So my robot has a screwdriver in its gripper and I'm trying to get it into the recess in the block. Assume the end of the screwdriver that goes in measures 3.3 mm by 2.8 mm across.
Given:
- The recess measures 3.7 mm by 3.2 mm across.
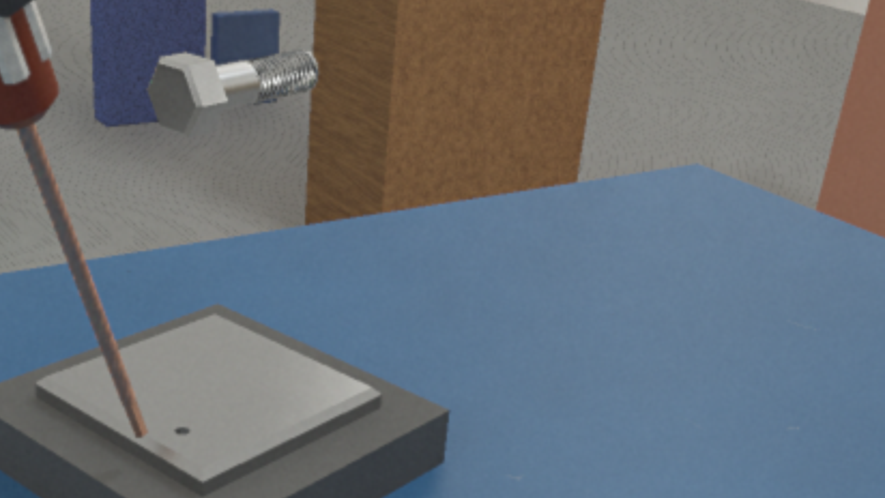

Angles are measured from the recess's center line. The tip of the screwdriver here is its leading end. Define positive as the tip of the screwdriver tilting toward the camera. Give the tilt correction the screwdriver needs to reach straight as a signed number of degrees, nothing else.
16
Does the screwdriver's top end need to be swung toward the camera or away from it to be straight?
The top end needs to be swung away from the camera.
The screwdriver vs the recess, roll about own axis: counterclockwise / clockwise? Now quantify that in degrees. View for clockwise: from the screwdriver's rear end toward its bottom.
Can't tell exactly from this view: somewhere between 50° clockwise and 15° counterclockwise. A closer look or another angle would help.
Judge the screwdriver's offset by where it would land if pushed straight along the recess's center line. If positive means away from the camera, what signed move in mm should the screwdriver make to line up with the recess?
+5.4 mm
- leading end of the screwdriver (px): (141, 433)
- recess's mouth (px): (182, 431)
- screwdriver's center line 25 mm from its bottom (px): (109, 349)
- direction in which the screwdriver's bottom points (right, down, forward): [0.14, 0.69, 0.71]
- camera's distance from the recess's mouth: 27.0 cm
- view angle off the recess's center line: 60°
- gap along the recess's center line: 0.28 cm
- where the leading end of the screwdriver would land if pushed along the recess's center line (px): (141, 444)
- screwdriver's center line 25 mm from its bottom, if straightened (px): (138, 327)
